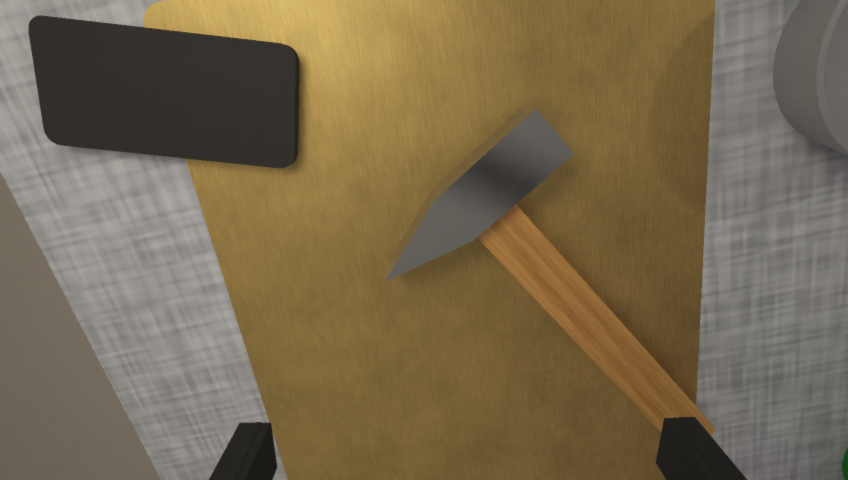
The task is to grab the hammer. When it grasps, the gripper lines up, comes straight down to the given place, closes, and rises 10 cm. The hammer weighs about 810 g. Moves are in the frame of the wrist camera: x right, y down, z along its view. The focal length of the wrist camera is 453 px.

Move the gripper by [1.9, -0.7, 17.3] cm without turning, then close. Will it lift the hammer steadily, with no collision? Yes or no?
No

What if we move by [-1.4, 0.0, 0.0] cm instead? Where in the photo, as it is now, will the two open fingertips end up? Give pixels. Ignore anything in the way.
[217, 444] and [601, 439]
